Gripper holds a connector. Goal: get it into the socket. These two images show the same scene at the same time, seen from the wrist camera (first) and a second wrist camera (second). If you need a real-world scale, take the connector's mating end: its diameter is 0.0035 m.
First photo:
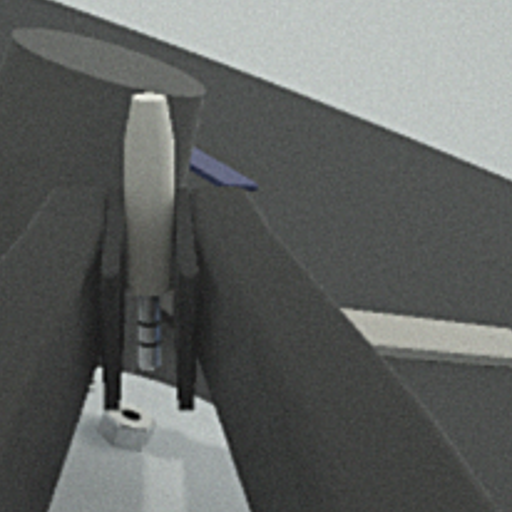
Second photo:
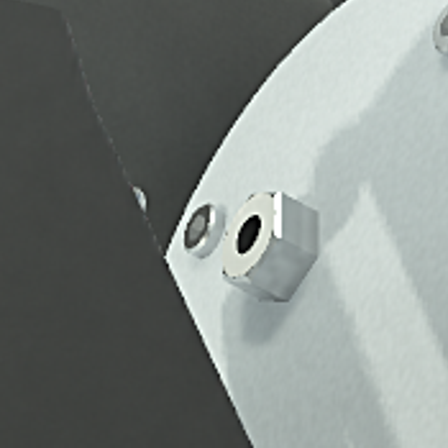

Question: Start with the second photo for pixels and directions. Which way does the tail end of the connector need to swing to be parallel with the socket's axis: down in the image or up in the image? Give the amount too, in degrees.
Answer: Up, 16°
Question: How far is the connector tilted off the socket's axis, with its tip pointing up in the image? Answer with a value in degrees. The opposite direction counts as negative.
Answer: +16
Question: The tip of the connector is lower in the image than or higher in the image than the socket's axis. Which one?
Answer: Lower
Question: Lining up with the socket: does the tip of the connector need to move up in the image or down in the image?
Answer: Up
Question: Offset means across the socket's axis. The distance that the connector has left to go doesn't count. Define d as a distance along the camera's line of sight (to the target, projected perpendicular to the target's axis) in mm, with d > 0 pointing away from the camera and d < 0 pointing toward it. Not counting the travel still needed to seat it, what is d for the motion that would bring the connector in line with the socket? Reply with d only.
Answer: 3.9
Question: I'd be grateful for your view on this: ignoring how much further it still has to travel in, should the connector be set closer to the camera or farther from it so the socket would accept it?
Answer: farther
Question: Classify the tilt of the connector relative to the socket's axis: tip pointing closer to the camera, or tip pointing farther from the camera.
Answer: Closer
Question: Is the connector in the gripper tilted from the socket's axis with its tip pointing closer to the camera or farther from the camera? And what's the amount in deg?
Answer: Closer, 7°
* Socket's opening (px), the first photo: (131, 415)
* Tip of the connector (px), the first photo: (149, 367)
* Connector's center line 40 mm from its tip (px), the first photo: (149, 123)
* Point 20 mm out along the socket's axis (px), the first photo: (167, 312)
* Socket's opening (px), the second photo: (248, 234)
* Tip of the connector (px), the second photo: (140, 210)
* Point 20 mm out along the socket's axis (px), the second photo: (59, 133)
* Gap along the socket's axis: 11.9 mm
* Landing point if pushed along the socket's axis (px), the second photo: (255, 270)
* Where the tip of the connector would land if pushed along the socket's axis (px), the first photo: (127, 427)
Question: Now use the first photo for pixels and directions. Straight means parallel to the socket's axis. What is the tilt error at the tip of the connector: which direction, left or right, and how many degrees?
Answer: Right, 17°
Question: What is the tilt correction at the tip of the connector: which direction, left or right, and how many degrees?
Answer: Left, 17°
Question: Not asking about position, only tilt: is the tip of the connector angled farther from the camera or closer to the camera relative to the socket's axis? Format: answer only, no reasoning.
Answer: Farther
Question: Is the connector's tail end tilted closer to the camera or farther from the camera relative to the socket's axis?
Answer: Closer
